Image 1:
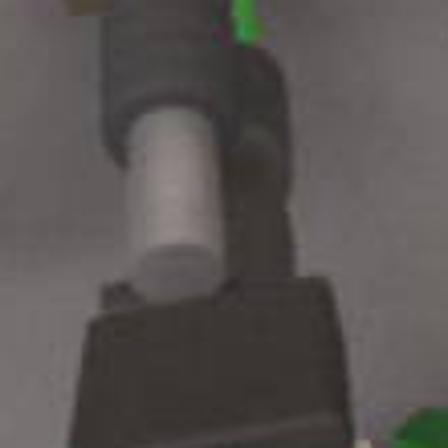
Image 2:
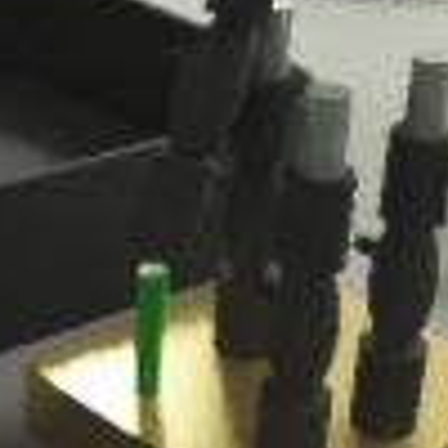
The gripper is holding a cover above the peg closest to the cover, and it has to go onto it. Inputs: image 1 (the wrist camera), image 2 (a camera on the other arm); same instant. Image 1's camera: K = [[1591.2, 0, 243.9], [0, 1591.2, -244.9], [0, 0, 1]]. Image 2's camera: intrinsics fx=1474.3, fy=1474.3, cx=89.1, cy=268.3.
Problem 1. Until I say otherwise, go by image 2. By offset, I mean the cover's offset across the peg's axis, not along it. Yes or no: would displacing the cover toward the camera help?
Yes
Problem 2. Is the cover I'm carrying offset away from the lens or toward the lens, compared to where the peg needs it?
It's offset away from the lens.
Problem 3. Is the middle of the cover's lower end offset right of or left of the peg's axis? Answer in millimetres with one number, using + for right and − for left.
0.4
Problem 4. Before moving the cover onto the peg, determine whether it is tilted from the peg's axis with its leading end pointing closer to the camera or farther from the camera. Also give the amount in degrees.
closer, 13.5°
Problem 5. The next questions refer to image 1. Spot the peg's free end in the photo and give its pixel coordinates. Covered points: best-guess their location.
(232, 64)
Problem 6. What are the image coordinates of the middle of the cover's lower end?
(228, 92)
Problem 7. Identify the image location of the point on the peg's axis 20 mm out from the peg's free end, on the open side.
(243, 199)
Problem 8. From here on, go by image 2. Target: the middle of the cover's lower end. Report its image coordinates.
(157, 245)
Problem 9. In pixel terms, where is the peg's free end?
(153, 270)
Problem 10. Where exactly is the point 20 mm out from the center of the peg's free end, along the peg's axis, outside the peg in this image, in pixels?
(158, 180)
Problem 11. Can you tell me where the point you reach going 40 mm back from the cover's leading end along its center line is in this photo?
(222, 53)
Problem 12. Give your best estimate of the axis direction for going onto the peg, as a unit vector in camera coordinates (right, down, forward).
[-0.03, 0.89, 0.46]
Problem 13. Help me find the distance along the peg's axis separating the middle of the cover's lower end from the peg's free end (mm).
5.3 mm
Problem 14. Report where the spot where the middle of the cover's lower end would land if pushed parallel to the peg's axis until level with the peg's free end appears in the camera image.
(156, 268)
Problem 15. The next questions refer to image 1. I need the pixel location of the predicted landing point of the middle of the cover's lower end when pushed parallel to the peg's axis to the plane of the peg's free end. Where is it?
(225, 59)
